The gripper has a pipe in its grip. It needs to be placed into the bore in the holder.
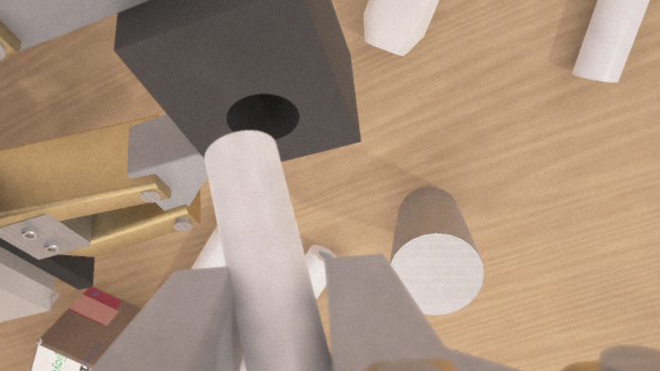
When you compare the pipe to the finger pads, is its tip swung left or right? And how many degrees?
10° left
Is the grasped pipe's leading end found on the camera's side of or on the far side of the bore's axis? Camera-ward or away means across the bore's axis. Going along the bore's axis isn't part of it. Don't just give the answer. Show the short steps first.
Tip at (240,153), bore at (262,118)
Gap along the axis ≈ 14.5 mm
Pushed straight in, it lands at (239,79)
Its miss has a component of 39.9 px towards the camera
Scale that way ≈ 4.02 px/mm
Offset = 39.9 / 4.02 = 9.9 mm
Answer: camera's side
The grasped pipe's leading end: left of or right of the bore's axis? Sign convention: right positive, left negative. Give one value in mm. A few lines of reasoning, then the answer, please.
Tip at (240,153), bore at (262,118)
Gap along the axis ≈ 14.5 mm
Pushed straight in, it lands at (239,79)
Its miss has a component of 22.2 px left
Scale that way ≈ 5.93 px/mm
Offset = 22.2 / 5.93 = 3.7 mm
Answer: -3.7
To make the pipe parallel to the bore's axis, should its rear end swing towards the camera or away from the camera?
towards
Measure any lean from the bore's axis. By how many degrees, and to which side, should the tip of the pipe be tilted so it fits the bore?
10° to the right
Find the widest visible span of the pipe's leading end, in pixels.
73
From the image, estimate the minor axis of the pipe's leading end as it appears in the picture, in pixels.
41
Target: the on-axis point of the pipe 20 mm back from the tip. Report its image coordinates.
(267,273)
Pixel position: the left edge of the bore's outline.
(226,119)
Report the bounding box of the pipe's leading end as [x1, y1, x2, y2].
[204, 130, 276, 174]
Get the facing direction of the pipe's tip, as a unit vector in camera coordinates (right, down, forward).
[-0.21, -0.90, 0.39]
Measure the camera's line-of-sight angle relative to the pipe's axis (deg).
56
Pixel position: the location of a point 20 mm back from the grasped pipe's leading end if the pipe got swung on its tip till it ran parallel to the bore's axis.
(242,274)
